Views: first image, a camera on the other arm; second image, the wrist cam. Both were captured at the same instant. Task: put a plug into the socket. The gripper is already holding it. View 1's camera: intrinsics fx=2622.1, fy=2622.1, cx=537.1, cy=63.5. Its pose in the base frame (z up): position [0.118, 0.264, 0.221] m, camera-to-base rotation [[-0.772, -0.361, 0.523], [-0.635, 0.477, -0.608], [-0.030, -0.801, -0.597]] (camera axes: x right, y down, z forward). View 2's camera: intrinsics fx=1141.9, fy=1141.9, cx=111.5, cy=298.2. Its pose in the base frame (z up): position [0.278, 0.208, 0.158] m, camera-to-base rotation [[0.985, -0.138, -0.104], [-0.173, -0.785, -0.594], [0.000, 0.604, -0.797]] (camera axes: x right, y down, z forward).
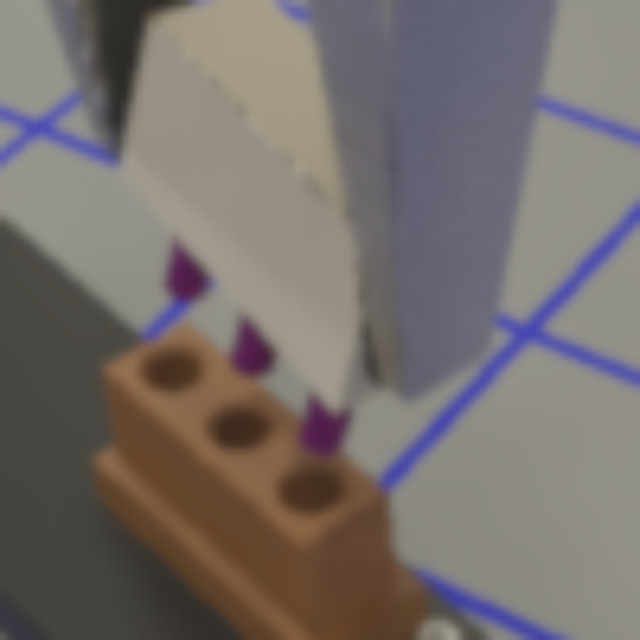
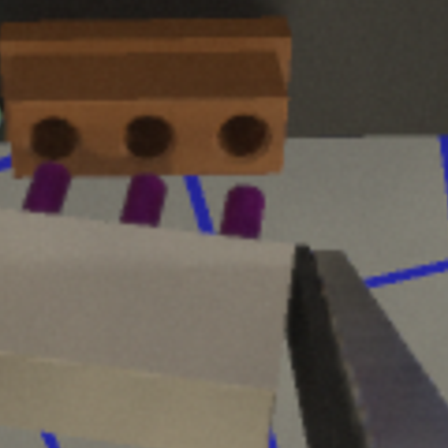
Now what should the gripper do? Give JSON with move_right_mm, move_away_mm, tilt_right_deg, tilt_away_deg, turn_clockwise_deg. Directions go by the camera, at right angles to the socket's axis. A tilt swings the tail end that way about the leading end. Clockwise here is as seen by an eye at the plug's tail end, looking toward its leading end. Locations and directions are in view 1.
{"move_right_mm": -2.0, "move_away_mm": -1.1, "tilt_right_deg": -15, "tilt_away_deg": 4, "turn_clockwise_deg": -1}
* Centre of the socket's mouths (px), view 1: [241, 425]
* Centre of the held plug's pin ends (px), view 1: [252, 361]
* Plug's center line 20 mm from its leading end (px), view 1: [288, 218]
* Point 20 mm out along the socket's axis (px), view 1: [221, 280]
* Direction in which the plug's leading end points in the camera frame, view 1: [-0.24, 0.77, 0.59]
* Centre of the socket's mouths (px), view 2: [147, 140]
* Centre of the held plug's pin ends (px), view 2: [148, 187]
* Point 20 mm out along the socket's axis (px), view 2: [151, 227]
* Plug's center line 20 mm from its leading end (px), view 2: [117, 307]
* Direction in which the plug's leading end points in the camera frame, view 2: [0.19, -0.74, 0.65]
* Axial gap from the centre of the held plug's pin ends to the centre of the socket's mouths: 7.7 mm
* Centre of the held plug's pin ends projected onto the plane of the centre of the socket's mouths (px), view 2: [146, 155]
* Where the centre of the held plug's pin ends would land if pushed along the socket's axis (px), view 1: [259, 415]
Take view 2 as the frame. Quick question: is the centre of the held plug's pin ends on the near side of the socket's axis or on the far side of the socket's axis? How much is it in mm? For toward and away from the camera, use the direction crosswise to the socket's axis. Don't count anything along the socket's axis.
2.2 mm to the far side
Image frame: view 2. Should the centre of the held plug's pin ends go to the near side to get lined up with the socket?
Yes
